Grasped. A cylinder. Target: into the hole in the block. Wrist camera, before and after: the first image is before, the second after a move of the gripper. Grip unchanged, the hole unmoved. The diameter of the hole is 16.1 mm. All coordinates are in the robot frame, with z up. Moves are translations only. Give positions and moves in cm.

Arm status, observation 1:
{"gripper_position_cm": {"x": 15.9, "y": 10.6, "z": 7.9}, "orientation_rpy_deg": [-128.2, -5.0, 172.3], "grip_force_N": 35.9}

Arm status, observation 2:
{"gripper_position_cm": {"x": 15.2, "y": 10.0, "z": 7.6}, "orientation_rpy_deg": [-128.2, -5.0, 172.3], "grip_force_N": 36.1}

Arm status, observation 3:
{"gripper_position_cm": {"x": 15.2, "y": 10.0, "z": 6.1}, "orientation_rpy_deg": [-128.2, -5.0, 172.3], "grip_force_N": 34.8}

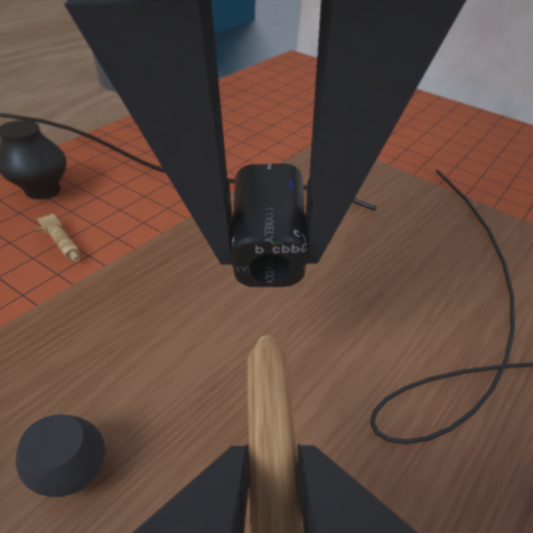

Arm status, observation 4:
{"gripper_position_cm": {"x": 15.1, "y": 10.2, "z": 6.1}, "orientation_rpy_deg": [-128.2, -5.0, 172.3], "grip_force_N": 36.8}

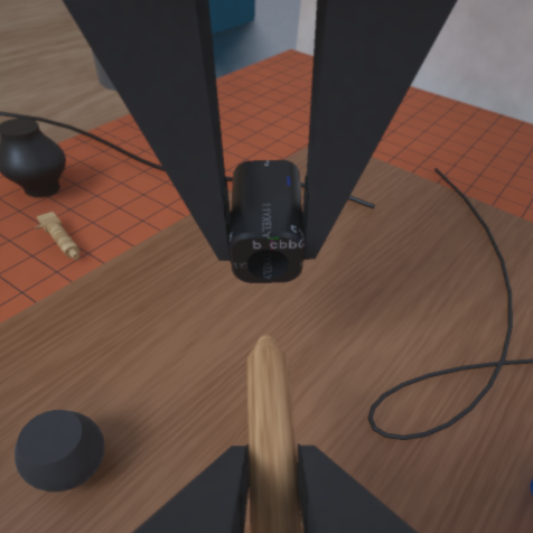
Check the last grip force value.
36.8 N

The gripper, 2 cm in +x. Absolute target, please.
{"x": 17.1, "y": 10.2, "z": 6.1}
